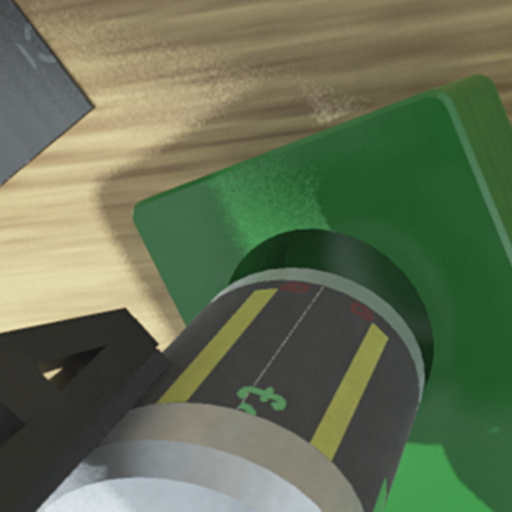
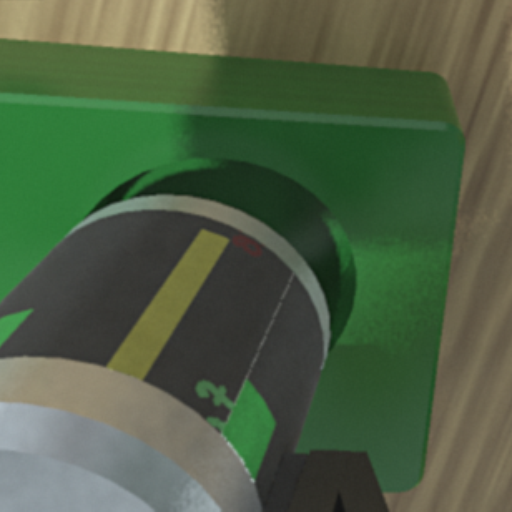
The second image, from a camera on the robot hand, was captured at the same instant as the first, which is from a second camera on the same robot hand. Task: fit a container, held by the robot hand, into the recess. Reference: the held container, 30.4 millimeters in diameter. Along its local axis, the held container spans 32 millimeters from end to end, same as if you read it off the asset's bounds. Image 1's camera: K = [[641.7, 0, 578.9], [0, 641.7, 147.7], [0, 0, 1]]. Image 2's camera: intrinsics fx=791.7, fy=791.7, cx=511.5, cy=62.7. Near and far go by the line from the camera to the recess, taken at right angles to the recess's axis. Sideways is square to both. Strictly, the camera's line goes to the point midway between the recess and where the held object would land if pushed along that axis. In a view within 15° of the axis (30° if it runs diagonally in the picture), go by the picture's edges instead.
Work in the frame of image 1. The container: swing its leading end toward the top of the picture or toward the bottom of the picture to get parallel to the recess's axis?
Down
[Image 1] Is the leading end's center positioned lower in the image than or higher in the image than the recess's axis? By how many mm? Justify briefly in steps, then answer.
Leading end at (316, 358), recess at (326, 335)
Gap along the axis ≈ 4.0 mm
Pushed straight in, it lands at (331, 343)
Its miss has a component of 9.4 px toward the bottom of the picture
Scale that way ≈ 7.04 px/mm
Offset = 9.4 / 7.04 = 1.3 mm
So: 1.3 mm lower
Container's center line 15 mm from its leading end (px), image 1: (264, 443)
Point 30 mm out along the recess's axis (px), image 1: (163, 488)
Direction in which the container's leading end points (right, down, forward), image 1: [0.01, -0.34, 0.94]
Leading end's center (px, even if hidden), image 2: (195, 308)
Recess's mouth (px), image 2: (215, 286)
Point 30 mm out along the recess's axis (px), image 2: (145, 495)
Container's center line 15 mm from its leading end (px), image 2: (132, 411)
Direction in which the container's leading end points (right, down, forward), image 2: [0.01, -0.34, 0.94]
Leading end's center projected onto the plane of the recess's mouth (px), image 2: (202, 288)
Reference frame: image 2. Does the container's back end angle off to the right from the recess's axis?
No
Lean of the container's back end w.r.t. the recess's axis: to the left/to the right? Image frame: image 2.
Left
